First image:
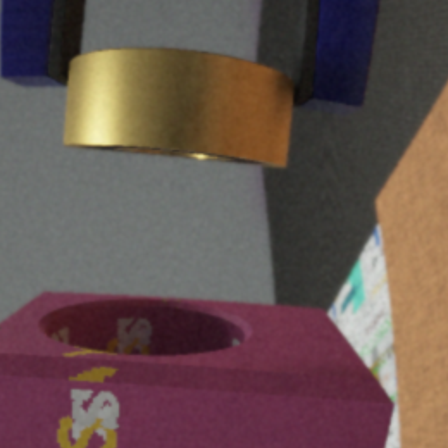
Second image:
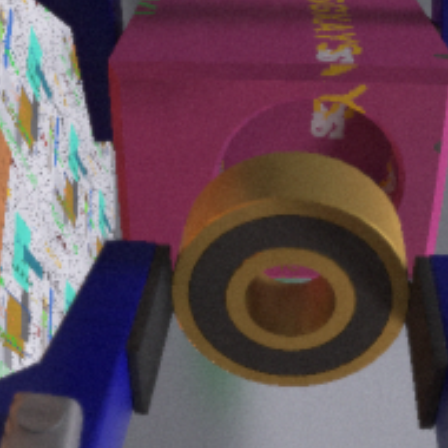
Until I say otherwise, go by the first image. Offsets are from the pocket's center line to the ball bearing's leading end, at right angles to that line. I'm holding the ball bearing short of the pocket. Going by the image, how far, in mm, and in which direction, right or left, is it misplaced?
3.5 mm, right
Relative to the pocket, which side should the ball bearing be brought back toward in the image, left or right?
Left
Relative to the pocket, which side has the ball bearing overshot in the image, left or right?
Right
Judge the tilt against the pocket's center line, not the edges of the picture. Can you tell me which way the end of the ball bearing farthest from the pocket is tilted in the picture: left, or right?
Right
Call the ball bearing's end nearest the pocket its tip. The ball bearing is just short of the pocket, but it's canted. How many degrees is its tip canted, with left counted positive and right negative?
+3°
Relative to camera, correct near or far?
Far
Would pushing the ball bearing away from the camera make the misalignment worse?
No
